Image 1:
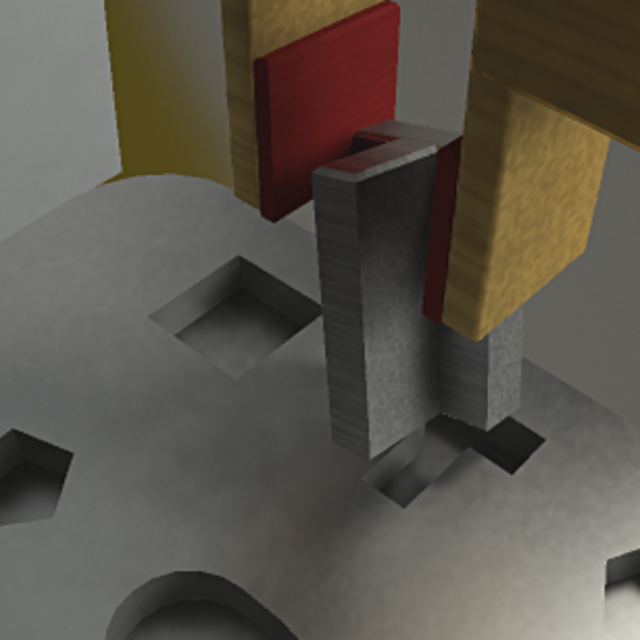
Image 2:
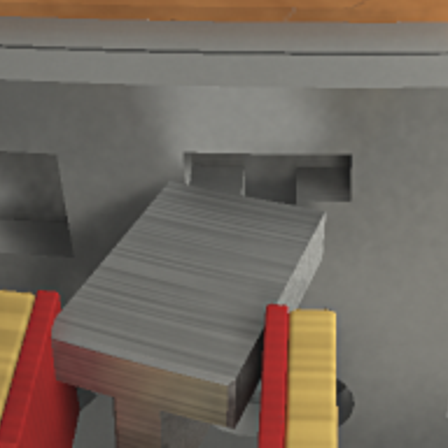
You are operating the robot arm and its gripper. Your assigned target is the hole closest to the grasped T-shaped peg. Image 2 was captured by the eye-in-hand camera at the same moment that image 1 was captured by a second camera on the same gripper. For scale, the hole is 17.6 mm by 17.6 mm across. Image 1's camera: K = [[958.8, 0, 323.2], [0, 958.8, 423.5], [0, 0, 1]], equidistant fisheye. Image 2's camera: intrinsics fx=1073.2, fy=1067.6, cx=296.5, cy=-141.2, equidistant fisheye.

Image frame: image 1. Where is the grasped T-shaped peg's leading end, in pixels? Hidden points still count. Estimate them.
[406, 419]
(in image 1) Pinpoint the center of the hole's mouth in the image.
[434, 444]
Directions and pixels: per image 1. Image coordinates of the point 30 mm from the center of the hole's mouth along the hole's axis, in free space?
[464, 222]
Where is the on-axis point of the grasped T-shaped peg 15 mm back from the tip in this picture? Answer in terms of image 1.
[402, 286]
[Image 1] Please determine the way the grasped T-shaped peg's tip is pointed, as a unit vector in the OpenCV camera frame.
[0.07, 0.85, 0.53]
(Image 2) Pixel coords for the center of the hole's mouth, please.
[268, 215]
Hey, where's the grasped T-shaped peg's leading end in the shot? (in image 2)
[245, 259]
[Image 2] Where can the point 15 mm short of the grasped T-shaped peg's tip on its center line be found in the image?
[195, 340]
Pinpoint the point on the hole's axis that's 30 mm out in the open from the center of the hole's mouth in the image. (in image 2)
[255, 437]
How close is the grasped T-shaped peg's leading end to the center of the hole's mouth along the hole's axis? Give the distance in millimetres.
4.5 mm
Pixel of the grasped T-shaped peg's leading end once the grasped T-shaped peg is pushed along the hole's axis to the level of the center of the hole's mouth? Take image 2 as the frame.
[248, 231]
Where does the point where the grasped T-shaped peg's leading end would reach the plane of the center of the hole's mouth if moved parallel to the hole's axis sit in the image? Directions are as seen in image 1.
[403, 446]
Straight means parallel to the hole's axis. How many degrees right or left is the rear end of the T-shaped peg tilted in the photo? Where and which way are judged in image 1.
7° left.
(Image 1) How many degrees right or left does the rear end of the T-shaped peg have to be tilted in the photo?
7° right.
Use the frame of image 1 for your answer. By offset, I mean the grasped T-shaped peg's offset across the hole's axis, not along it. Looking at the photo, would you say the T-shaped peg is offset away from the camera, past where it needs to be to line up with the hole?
No
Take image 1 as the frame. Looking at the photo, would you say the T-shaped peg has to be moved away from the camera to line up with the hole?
Yes
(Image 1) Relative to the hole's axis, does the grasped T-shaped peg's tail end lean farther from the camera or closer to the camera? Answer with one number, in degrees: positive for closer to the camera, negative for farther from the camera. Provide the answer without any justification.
-17
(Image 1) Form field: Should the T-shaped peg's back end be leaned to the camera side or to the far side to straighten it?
The back end should be leaned 17° to the camera side.
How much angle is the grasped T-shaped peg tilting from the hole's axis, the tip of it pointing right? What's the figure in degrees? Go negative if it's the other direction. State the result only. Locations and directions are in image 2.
16
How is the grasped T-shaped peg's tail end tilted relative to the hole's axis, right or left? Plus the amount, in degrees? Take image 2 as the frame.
16 degrees left
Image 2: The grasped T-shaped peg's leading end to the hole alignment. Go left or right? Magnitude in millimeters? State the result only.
2.1 mm right
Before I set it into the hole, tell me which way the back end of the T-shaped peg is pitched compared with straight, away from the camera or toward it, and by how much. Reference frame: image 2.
Toward the camera by 10°
